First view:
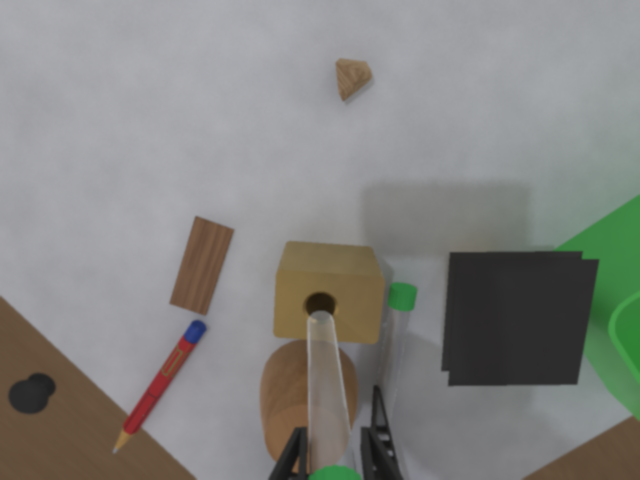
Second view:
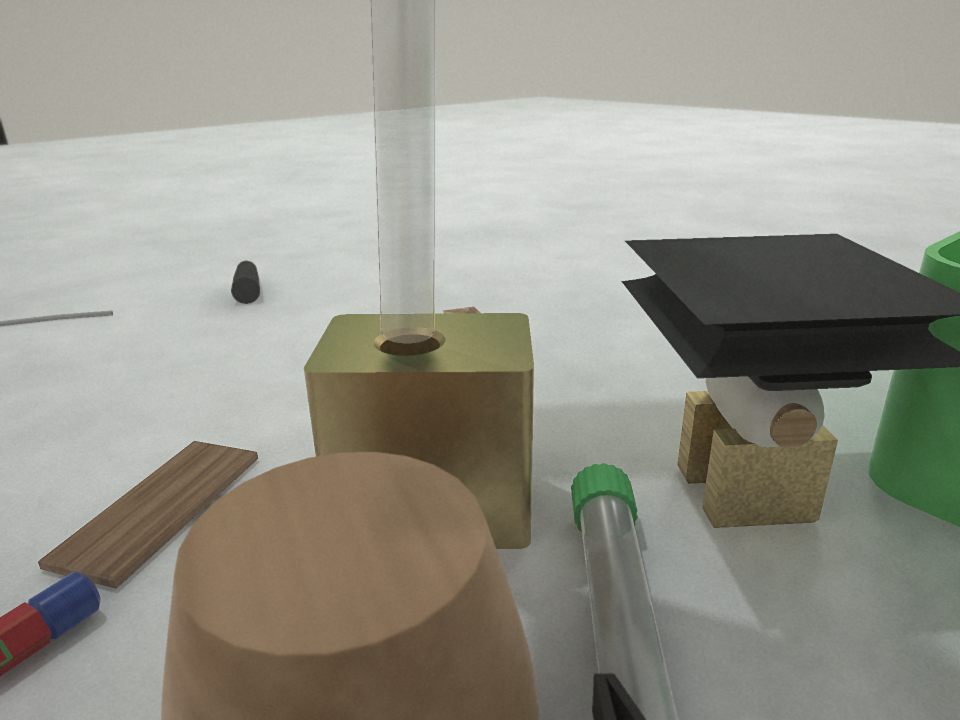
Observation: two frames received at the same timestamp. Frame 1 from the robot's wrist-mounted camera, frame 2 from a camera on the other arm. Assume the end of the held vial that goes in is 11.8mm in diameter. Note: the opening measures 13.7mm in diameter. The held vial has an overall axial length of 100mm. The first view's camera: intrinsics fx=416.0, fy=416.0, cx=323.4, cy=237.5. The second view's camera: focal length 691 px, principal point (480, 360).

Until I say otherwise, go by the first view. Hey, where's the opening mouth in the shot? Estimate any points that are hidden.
(320, 308)

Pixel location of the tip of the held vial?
(320, 322)

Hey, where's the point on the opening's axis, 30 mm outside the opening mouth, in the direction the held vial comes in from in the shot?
(319, 342)

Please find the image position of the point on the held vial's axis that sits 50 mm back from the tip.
(326, 390)

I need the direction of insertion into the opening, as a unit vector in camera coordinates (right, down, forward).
[0.00, -0.27, 0.96]

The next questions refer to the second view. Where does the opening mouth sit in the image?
(409, 340)

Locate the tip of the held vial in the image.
(407, 334)

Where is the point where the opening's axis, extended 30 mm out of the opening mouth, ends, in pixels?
(401, 209)

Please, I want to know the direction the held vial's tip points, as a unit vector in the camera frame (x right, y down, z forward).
[-0.03, 0.91, 0.40]

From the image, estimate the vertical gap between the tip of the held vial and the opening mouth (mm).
3.8 mm

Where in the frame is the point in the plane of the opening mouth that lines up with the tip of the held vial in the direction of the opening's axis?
(408, 349)

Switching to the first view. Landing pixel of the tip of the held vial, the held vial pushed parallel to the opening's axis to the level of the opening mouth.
(320, 318)

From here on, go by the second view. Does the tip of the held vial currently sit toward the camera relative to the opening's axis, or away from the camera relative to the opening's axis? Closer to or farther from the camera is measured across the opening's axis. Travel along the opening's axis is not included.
Toward

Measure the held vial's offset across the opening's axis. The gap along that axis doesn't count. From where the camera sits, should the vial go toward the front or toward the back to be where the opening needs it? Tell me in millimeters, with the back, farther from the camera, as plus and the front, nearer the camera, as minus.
+5.0 mm

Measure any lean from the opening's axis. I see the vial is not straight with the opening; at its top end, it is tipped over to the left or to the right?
It is tipped to the right.

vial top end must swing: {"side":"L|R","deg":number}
{"side":"L","deg":2.6}

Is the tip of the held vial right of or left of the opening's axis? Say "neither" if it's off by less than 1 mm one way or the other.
neither

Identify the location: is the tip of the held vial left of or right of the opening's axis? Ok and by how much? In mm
Left, 0.3 mm

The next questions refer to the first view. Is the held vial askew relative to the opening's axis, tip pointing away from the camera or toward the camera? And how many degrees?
Away, 1.0°

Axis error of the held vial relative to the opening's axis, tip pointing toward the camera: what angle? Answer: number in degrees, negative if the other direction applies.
-1.0

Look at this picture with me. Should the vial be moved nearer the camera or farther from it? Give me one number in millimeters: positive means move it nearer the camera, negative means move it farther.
+5.0 mm
